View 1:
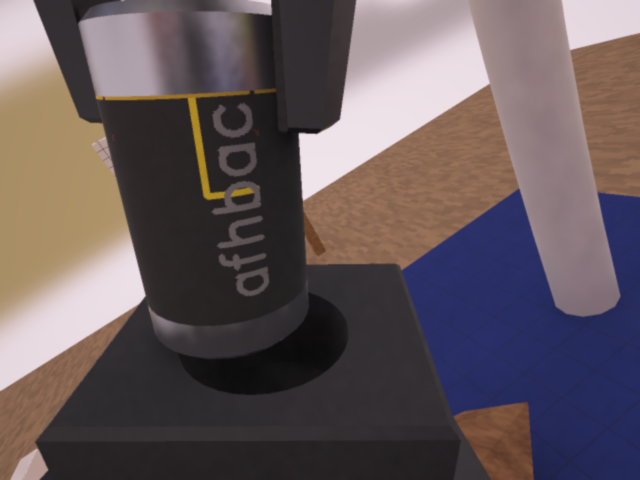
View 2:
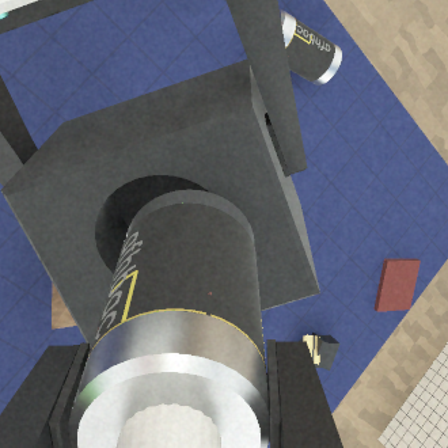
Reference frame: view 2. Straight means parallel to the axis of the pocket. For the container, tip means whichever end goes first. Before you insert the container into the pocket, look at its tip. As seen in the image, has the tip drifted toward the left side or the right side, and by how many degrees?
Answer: The left side, 2 degrees
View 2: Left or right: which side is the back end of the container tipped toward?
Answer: Right
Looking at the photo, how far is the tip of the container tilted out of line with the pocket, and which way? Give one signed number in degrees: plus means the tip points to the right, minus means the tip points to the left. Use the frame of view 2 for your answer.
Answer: -2°
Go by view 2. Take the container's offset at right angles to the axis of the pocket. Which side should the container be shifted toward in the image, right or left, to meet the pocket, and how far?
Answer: Left, 8.0 mm
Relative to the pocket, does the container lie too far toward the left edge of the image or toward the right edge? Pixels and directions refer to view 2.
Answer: It lies too far toward the right edge.
